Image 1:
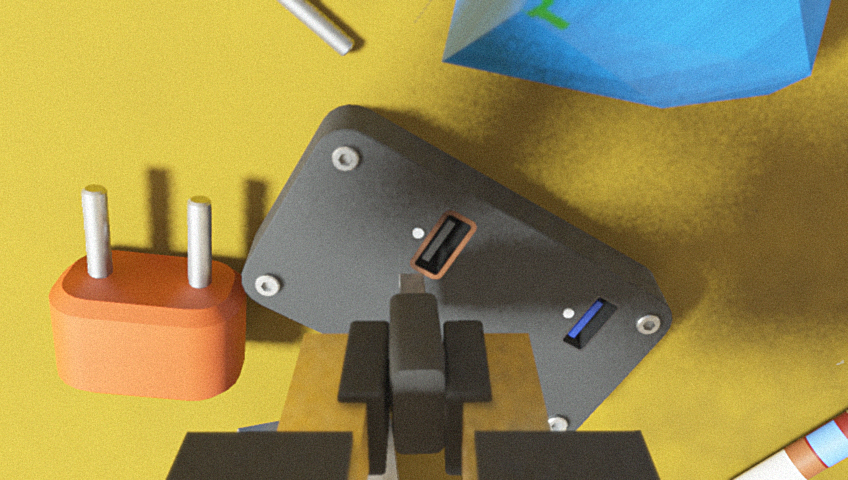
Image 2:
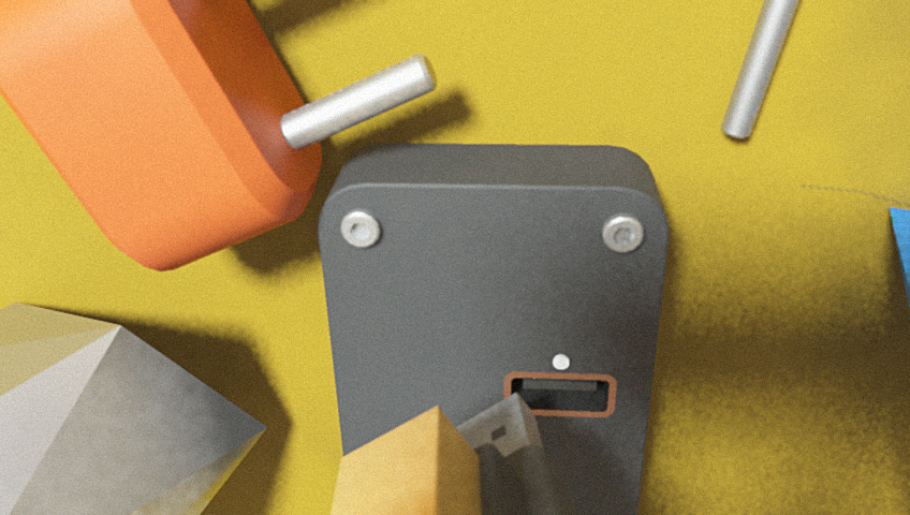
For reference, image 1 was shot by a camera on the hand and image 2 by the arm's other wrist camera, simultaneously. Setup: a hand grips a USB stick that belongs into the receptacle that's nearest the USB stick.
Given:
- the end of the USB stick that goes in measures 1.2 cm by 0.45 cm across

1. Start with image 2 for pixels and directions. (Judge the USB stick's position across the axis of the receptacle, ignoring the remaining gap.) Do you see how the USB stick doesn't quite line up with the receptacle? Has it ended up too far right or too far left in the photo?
It's ended up too far left.
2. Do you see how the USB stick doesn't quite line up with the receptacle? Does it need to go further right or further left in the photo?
It needs to go further right.
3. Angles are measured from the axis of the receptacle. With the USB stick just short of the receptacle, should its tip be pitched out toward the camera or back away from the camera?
Out toward the camera
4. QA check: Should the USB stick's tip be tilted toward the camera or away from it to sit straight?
The tip should be tilted 4° toward the camera.
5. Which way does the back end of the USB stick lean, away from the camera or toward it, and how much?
Toward the camera, 4 degrees.
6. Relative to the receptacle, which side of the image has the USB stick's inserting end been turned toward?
Left
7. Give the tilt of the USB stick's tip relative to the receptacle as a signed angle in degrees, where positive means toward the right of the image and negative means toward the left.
-9°
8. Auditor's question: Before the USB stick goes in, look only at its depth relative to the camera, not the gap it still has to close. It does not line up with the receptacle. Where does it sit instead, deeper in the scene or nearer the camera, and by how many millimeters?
Nearer the camera, 1.2 mm
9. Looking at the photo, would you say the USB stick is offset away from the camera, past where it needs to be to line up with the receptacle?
No
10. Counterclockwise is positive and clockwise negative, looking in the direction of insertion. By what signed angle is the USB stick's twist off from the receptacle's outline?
+32°
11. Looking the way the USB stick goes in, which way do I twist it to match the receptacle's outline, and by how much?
Clockwise, 32°
